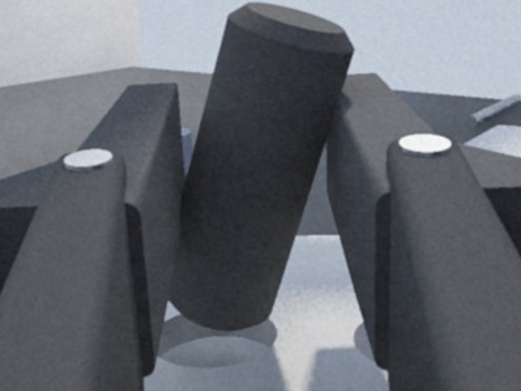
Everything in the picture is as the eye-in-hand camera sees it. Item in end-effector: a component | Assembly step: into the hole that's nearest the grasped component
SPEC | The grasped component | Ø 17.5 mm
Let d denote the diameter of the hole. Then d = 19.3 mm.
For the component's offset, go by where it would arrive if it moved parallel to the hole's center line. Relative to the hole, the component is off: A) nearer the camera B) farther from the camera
B

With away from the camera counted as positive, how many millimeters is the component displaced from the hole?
2.2 mm

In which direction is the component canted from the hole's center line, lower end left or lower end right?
left

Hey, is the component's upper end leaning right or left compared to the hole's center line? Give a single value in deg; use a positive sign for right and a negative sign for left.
+18

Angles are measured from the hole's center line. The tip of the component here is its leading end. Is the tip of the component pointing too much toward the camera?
No

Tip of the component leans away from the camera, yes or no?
Yes
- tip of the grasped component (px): [213, 303]
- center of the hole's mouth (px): [213, 335]
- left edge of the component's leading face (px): [170, 295]
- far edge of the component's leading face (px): [213, 280]
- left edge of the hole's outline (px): [149, 340]
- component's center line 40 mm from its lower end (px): [284, 53]
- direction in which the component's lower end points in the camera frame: [-0.24, 0.91, 0.33]
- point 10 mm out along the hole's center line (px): [208, 272]
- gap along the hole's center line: 4.0 mm
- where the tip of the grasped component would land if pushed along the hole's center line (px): [215, 328]
